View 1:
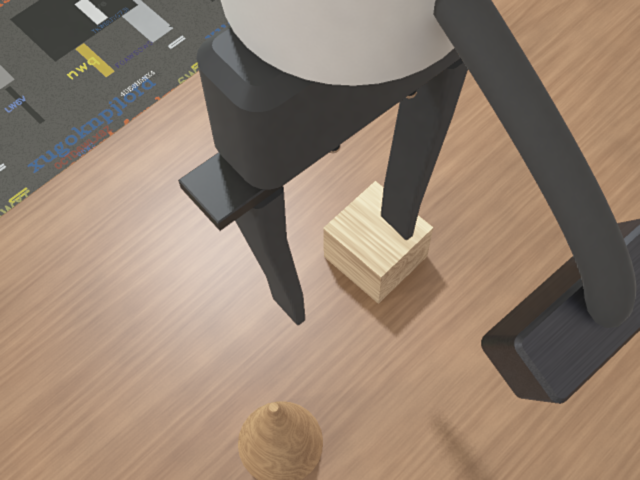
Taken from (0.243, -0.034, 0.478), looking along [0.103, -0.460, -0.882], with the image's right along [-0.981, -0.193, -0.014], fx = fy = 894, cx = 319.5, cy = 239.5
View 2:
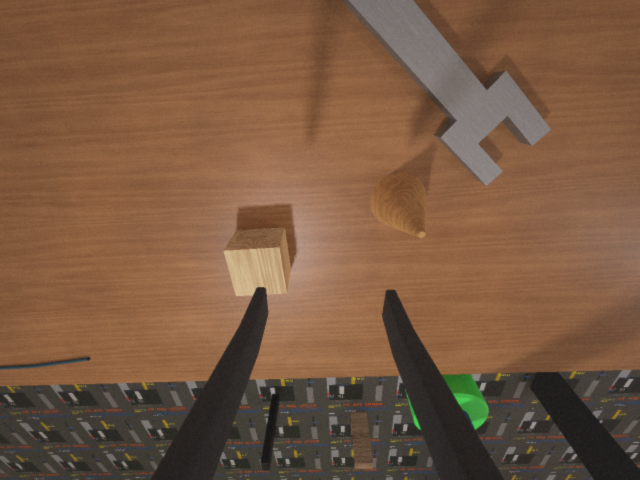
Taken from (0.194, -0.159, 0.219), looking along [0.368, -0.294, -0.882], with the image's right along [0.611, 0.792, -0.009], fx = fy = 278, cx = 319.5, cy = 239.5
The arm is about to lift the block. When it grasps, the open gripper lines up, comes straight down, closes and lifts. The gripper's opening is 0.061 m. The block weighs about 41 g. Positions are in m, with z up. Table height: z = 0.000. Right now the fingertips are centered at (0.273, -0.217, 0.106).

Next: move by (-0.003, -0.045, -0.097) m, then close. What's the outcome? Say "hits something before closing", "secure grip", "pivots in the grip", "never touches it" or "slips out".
hits something before closing

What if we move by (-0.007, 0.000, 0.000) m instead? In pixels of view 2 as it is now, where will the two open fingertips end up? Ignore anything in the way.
(257, 292) and (376, 294)

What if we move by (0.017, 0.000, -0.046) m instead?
(295, 272) and (383, 274)

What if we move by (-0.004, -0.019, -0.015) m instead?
(244, 296) and (348, 297)

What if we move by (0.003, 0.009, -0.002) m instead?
(284, 294) and (400, 296)
